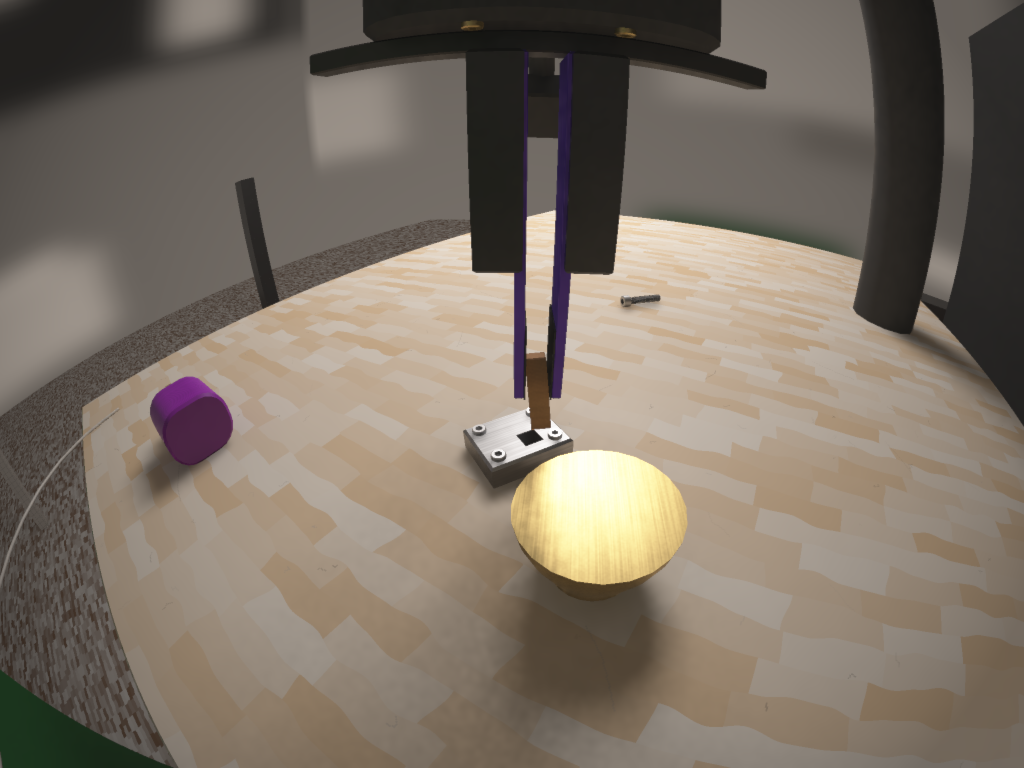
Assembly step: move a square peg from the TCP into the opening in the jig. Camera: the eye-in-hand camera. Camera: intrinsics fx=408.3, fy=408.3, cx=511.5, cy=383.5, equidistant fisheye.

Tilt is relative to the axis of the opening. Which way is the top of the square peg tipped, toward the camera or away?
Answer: away
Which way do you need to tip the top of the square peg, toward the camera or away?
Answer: toward
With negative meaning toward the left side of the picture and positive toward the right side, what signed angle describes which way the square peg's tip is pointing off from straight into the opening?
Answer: +3°
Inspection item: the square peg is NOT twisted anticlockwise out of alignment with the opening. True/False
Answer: True
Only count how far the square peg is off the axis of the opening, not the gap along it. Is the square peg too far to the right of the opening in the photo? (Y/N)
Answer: Y
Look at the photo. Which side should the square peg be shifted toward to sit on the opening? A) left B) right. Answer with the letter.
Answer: A
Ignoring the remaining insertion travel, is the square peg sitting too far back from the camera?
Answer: No.
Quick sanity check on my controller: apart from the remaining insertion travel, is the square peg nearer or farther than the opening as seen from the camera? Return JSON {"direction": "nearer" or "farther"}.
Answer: {"direction": "nearer"}
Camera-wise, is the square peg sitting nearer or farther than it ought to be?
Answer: nearer
